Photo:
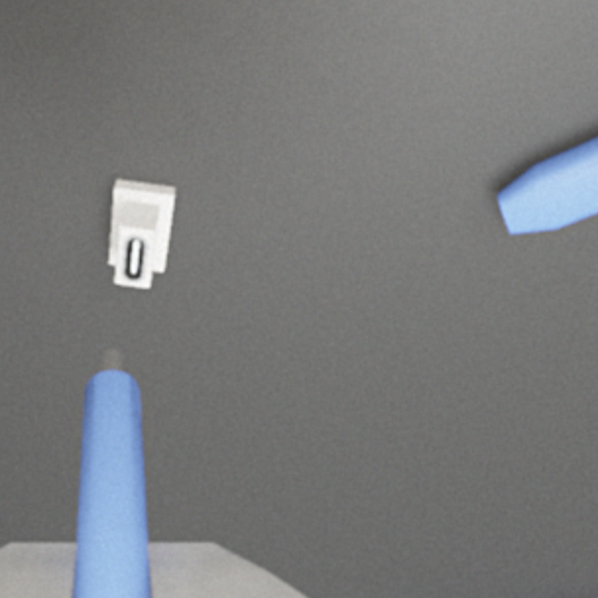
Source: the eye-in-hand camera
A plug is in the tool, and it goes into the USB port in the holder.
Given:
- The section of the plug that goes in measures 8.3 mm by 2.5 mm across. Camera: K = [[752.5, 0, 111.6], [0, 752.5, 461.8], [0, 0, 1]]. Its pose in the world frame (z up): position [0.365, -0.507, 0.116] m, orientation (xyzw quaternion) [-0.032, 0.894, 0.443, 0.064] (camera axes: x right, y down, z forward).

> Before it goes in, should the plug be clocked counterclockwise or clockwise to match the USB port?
clockwise
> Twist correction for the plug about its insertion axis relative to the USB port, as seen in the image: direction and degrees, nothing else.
clockwise 4°
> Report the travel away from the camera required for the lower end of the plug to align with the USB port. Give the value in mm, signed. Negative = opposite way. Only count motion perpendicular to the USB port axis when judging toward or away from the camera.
17
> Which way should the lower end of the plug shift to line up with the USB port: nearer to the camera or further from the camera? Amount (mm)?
17 mm further
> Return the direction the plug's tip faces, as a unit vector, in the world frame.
[0.14, 0.25, -0.96]
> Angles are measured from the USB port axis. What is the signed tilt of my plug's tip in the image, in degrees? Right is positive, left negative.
-6°
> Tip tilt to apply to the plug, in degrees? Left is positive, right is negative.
-6°
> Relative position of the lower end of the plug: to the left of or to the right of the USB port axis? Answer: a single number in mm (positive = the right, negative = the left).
0
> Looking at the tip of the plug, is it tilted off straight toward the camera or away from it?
Away
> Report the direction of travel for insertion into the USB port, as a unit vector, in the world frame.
[0.00, 0.00, -1.00]
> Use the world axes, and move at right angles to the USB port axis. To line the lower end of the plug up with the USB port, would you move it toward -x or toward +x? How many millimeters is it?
2 mm +x
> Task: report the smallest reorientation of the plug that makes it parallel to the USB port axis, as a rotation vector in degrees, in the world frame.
[-15, 8, 0]
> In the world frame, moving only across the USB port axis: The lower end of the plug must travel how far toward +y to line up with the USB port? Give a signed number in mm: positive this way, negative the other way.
16
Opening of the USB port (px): (134,259)
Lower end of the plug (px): (112,378)
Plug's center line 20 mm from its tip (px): (112,486)
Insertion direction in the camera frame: [0.14, -0.79, 0.60]
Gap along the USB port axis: 44 mm
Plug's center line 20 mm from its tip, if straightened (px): (84,517)
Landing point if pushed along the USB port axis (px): (152,174)
